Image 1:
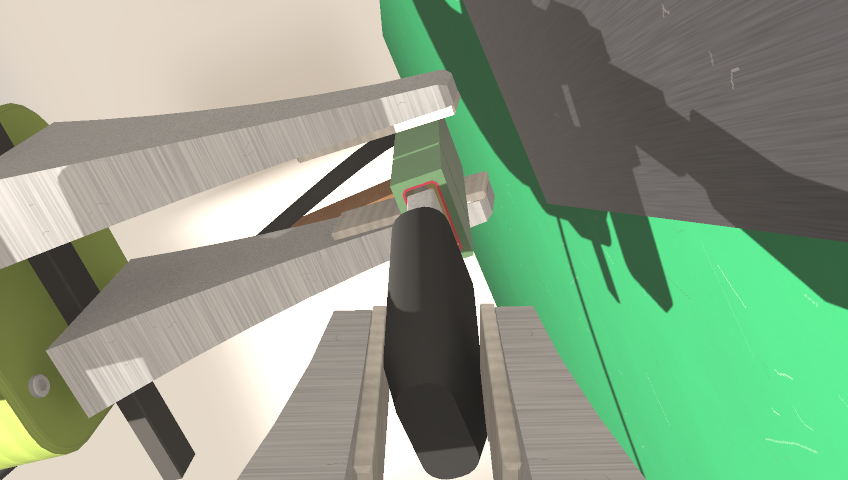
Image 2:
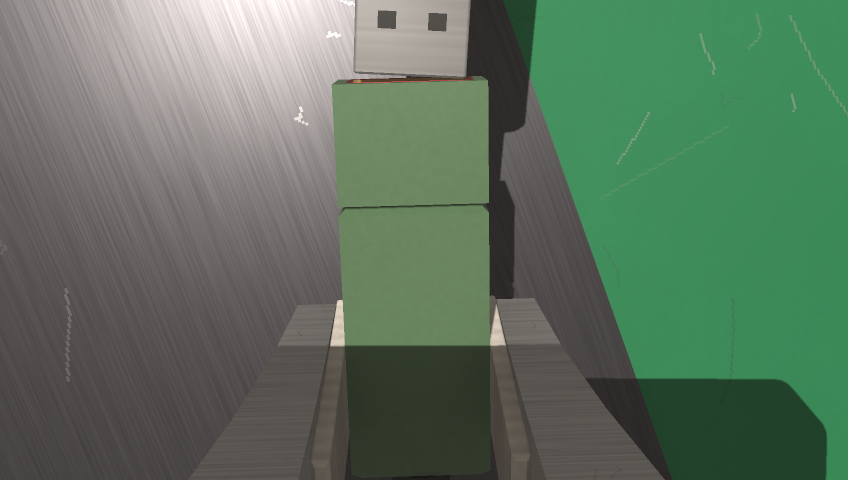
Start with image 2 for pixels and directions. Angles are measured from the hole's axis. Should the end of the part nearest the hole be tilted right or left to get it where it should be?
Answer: right
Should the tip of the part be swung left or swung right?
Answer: It should be swung right.
